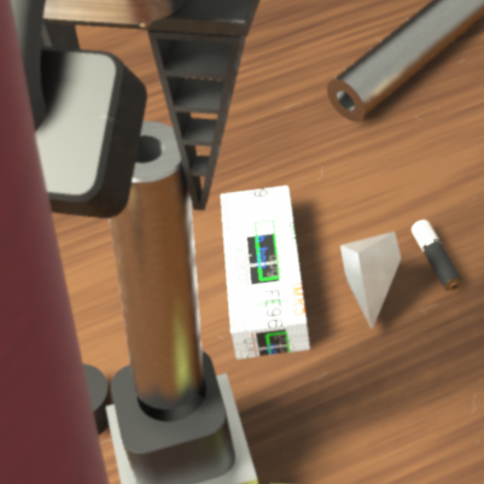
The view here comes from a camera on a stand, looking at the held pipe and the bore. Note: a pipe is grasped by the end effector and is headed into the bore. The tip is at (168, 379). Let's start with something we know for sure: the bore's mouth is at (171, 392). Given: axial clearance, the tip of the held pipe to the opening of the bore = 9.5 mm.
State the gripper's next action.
Swing the pipe's rear end 5 deg left and 3 deg farther from the camera, pivoting on its tip. Then slide it straight in.

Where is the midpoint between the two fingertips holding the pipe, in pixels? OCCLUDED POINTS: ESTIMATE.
(152, 201)

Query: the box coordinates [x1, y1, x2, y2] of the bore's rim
[137, 363, 206, 421]

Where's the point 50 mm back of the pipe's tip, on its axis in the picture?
(160, 306)

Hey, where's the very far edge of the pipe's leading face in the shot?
(161, 351)

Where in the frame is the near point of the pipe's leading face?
(175, 407)

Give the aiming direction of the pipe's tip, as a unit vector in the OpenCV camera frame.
[-0.04, 0.69, 0.72]

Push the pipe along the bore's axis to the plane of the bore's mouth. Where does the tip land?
(171, 392)

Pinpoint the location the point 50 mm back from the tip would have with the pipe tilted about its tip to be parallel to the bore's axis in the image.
(148, 304)
